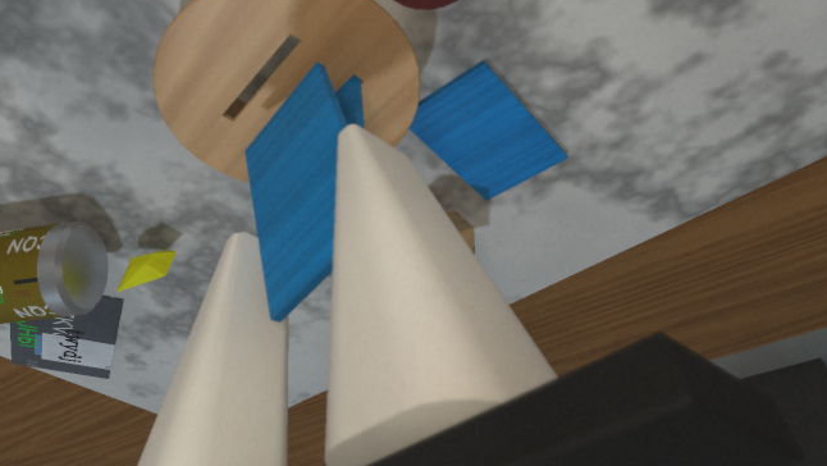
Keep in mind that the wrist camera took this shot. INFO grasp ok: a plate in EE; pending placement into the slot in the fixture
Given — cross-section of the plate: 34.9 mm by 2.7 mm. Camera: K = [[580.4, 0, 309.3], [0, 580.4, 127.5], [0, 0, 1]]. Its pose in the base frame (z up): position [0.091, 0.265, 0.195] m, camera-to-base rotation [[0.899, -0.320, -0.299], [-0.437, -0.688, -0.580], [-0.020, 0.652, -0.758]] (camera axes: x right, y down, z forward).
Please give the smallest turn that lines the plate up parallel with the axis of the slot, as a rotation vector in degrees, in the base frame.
[-3, -12, 0]
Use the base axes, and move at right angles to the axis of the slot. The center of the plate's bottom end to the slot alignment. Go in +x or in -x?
-x
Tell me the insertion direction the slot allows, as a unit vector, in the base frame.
[0.00, 0.00, -1.00]
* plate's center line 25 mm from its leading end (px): (298, 169)
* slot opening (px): (260, 80)
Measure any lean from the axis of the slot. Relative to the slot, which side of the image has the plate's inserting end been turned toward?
Left
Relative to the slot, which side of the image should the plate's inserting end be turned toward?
Right
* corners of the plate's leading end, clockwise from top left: (316, 61), (324, 65), (252, 153), (244, 150)
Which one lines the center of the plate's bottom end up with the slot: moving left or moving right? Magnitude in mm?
7.4 mm left
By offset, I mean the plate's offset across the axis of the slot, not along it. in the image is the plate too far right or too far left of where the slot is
too far right
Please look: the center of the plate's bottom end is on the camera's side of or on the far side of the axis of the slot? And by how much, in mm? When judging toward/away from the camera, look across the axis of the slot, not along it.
0.6 mm to the far side
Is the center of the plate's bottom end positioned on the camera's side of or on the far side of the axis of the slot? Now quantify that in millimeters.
0.6 mm to the far side
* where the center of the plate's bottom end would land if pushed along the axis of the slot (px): (285, 85)
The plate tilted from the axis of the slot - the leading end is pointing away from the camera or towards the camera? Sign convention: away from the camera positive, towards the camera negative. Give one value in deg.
3.8
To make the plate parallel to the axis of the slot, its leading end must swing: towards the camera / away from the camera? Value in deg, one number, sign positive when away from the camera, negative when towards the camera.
-3.8
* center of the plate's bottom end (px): (282, 109)
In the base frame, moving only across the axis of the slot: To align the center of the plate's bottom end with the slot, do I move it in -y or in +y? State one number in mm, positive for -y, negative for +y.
-4.6
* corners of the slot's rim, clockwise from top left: (290, 33), (302, 41), (233, 121), (221, 115)
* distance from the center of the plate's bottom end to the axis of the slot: 7.4 mm
